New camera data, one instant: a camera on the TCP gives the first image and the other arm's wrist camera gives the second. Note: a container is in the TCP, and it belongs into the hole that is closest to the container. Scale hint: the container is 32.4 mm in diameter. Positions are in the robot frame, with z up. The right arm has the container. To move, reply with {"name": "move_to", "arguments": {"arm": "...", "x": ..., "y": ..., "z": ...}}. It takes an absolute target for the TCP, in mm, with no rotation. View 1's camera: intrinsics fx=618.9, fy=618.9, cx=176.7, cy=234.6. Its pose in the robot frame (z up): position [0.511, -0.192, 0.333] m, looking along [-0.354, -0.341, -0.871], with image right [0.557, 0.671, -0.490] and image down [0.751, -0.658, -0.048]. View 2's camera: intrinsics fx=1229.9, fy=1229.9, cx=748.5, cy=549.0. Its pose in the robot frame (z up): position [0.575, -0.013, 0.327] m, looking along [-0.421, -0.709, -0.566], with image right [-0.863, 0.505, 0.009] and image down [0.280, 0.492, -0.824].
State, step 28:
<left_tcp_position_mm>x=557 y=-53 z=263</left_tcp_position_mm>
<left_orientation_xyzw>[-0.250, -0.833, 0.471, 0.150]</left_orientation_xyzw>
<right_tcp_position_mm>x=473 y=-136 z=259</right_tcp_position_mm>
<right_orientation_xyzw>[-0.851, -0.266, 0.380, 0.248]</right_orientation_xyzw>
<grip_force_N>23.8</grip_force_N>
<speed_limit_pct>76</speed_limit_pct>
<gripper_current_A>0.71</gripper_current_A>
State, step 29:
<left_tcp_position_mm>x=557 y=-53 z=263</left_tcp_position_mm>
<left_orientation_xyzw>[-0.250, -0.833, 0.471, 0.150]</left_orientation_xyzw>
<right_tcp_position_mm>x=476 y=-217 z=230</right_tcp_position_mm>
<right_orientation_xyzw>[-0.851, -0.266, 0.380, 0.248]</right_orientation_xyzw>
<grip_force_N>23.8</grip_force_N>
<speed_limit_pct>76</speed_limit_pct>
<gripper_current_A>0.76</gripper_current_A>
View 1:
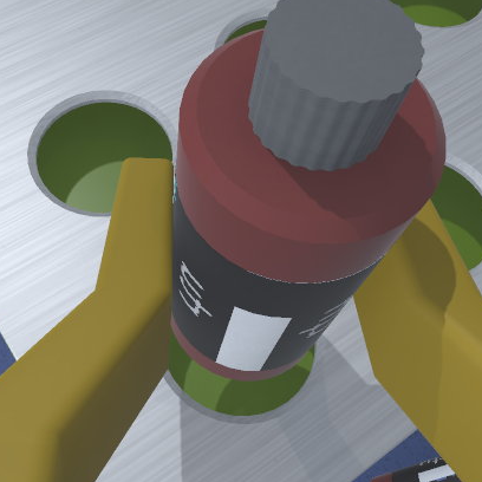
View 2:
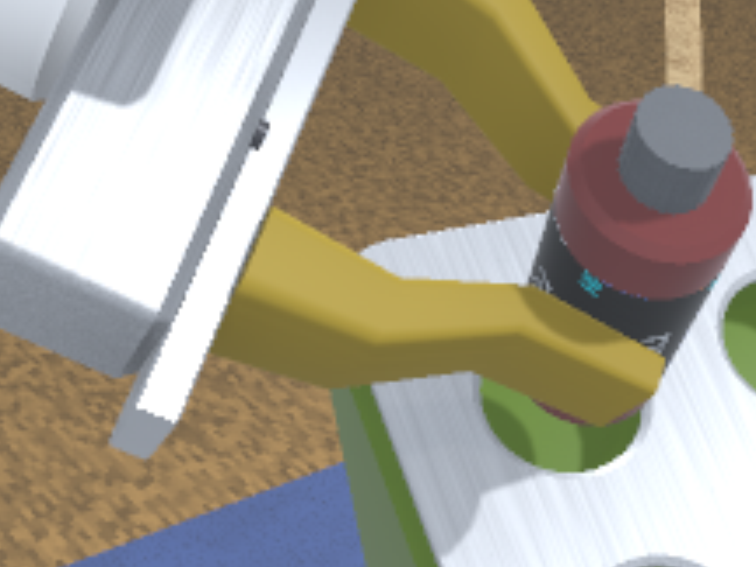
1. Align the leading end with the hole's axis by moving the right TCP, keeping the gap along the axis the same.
{"name": "move_to", "arguments": {"arm": "right", "x": 478, "y": -217, "z": 230}}
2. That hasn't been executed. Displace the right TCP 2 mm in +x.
{"name": "move_to", "arguments": {"arm": "right", "x": 478, "y": -217, "z": 230}}
